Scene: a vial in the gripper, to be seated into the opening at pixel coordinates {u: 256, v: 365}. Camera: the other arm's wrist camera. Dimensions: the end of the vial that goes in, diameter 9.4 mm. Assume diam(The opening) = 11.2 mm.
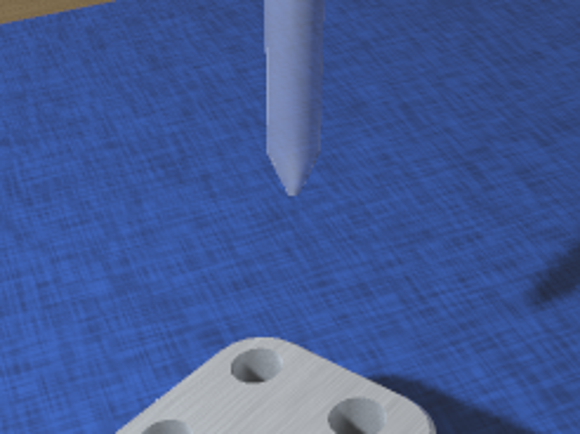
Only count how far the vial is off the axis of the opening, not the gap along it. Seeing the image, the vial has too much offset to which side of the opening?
The right
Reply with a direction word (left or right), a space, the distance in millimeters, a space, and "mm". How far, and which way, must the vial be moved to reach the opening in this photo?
left 12.4 mm
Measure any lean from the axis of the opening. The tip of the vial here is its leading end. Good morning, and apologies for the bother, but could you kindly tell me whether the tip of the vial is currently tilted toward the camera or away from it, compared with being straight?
Toward
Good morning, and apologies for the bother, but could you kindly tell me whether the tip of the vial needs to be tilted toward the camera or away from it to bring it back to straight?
Away
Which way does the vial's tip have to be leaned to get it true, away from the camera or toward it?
Away
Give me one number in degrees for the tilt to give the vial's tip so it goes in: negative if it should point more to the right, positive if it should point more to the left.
-7°
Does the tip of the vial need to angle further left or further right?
Further right
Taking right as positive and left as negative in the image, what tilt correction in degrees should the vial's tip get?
7°
